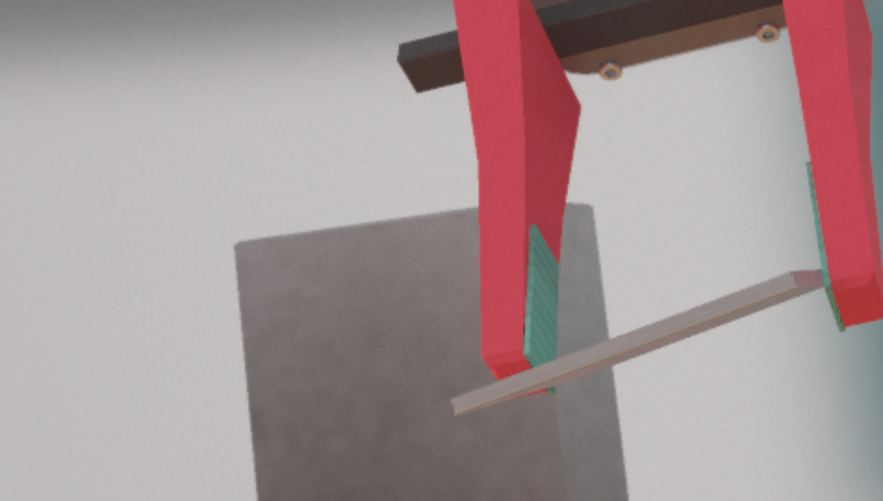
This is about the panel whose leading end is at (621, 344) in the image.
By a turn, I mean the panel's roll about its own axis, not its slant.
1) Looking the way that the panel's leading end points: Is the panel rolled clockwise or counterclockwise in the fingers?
Clockwise

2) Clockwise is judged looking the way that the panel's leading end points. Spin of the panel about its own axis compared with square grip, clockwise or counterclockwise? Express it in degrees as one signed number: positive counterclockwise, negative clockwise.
-8

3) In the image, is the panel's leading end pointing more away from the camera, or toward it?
Toward

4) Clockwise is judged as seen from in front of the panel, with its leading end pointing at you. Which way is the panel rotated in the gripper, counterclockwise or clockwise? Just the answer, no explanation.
Counterclockwise

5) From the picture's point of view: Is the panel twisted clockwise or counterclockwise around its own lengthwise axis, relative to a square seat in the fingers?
Counterclockwise
